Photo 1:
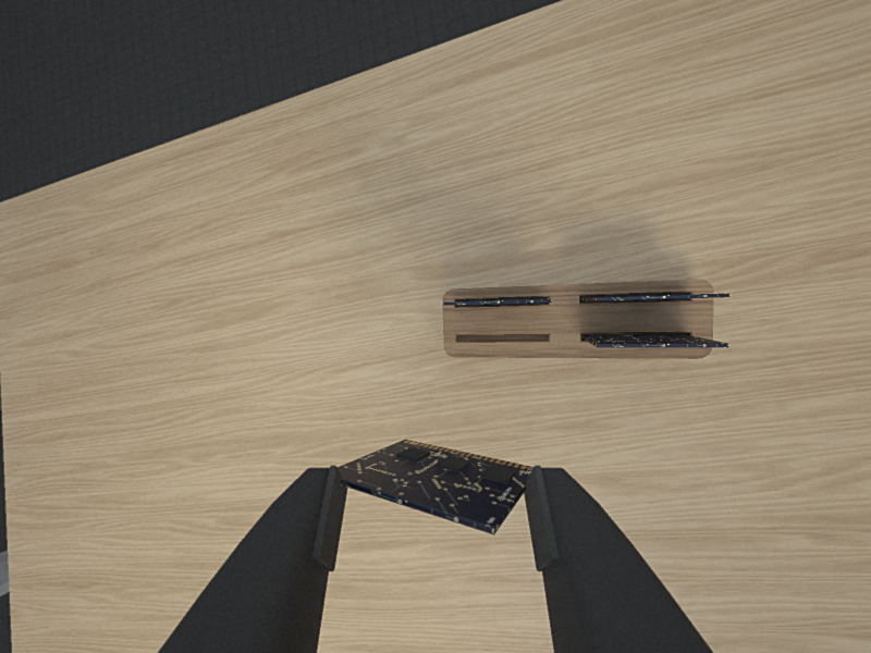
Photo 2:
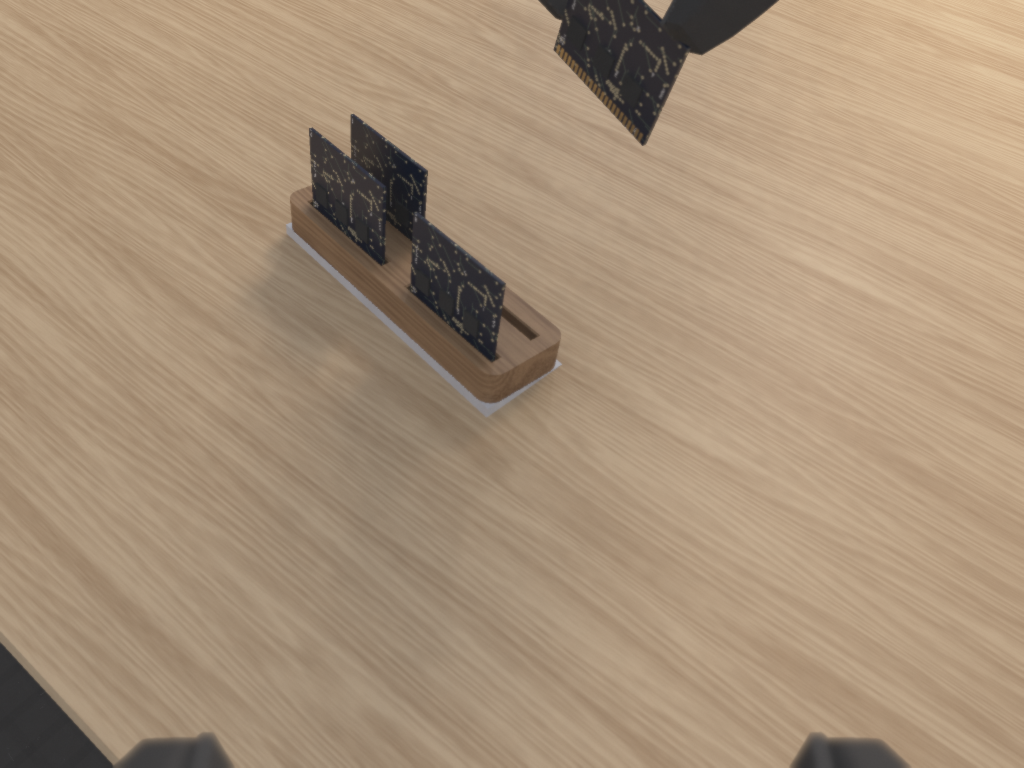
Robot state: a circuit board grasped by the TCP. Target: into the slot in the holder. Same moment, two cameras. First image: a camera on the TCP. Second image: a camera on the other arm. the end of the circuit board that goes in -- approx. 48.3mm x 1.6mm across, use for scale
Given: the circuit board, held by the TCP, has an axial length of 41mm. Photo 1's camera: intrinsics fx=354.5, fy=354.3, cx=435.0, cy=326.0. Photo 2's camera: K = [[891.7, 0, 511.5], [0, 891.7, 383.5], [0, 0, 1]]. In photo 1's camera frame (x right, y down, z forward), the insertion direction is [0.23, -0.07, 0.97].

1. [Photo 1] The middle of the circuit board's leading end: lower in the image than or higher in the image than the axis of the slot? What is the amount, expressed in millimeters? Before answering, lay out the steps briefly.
Leading end at (465, 454), slot at (500, 337)
Gap along the axis ≈ 81.9 mm
Pushed straight in, it lands at (487, 393)
Its miss has a component of 55.6 px down in the image
Scale that way ≈ 1.78 px/mm
Offset = 55.6 / 1.78 = 31.2 mm
Answer: 31.2 mm lower

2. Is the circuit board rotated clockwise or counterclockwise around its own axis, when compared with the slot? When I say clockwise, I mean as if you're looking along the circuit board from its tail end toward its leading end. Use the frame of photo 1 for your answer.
Clockwise

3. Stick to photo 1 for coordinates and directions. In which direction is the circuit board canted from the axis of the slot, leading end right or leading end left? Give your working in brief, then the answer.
Leading end at (465, 454)
30 mm back along its center line: (420, 484)
If it were straight, that would be at (447, 503)
The difference has a component of 29.0 px left
At about 3.77 px/mm, that's 29.0 / 3.77 = 7.7 mm
Its tail end leans asin(7.7 / 30) = 15° that way, so its leading end points right
Answer: Right

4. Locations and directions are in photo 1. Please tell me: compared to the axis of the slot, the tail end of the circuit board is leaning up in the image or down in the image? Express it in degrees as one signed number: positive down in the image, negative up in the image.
-7

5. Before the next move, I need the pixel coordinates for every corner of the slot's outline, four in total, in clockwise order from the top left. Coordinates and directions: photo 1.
(455, 334), (548, 334), (548, 341), (455, 341)

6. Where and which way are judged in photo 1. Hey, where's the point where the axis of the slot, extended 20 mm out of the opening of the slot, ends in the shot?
(498, 342)

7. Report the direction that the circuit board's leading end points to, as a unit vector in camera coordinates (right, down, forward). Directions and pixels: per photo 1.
[0.47, 0.05, 0.88]

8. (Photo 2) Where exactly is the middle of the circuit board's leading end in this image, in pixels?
(598, 96)

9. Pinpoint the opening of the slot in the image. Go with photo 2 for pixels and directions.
(490, 300)

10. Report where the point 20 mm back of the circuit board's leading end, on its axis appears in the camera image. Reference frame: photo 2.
(615, 50)

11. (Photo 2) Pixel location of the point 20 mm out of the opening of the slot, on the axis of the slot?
(495, 260)

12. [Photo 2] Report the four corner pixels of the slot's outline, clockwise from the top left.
(445, 268), (452, 264), (538, 335), (530, 339)

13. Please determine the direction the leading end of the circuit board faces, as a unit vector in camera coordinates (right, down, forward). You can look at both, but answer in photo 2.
[-0.19, 0.45, 0.87]

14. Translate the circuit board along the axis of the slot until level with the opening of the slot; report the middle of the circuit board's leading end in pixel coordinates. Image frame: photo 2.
(560, 282)

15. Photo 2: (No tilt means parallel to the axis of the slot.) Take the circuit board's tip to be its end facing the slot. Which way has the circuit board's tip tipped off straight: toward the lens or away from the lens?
Away from the lens, by 15°.

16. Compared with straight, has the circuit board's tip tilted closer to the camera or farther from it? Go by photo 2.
Farther from the camera.
